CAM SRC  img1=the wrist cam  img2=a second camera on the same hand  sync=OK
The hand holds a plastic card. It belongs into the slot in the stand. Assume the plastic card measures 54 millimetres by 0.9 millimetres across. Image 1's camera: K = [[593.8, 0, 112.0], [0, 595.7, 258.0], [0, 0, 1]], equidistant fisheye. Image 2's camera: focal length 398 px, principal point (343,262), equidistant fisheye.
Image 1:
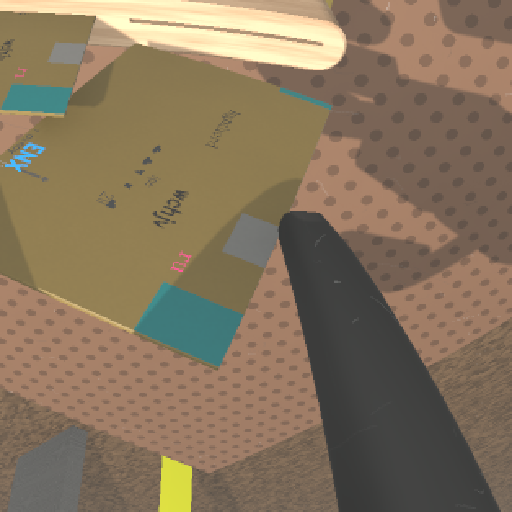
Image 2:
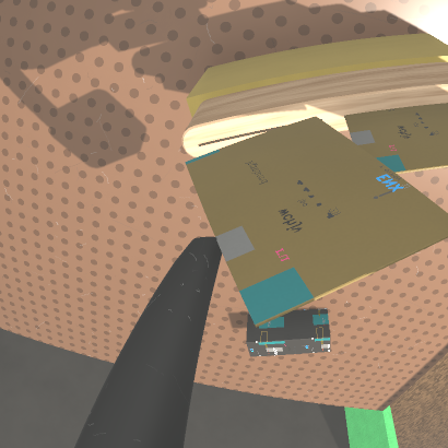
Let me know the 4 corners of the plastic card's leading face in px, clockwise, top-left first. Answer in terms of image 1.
(140,43), (327,103), (326,106), (140,46)
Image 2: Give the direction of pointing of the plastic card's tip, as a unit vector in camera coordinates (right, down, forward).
[-0.47, -0.58, 0.67]
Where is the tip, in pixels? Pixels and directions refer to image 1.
(231,72)
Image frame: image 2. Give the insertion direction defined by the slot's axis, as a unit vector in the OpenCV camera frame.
[-0.11, -0.67, 0.73]
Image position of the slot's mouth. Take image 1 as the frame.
(228,30)
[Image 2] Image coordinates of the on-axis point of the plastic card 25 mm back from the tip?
(273,162)
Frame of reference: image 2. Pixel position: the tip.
(252,137)
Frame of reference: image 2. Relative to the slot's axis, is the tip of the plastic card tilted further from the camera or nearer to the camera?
Further
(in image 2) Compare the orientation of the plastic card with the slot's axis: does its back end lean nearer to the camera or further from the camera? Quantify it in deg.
8 deg nearer
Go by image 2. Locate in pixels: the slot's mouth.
(258,131)
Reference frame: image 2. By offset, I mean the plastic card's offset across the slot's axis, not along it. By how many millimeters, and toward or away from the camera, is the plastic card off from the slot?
4.3 mm toward the camera.
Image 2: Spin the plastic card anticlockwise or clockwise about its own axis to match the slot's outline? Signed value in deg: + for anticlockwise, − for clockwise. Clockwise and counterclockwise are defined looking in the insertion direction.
+1
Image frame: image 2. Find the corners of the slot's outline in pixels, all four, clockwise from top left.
(199,143), (319,119), (319,121), (200,146)
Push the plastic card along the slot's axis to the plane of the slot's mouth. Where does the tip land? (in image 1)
(227,45)
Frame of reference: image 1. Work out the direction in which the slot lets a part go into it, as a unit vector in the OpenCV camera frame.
[0.10, -0.71, 0.69]
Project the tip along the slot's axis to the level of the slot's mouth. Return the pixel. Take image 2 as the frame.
(255,122)
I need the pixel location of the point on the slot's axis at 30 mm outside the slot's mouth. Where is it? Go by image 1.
(237,82)
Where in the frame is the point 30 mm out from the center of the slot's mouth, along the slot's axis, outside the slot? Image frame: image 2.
(252,165)
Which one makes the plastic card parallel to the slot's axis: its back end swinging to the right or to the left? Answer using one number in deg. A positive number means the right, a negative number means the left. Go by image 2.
-20
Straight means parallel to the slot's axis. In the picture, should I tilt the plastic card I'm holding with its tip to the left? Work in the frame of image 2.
No
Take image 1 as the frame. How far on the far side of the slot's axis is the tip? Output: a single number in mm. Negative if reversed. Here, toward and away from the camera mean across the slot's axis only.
+4.6
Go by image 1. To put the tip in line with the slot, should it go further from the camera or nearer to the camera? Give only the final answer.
Nearer
